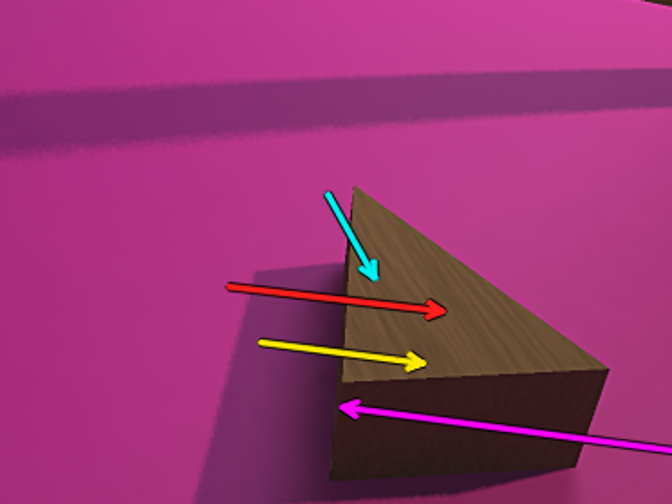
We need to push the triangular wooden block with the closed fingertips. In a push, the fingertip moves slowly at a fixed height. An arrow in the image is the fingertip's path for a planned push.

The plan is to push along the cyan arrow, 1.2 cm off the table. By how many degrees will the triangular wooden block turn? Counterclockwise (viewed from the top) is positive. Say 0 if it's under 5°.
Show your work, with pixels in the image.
The push goes from (327, 194) to (374, 277).
In the image, it goes mostly down.
The center of mass is at (415, 340). Projected to the push's height, it's at (414, 347).
The push's line passes through the center of mass.
Pushing down, through the center of mass, slides it with almost no turn.
Answer: 0
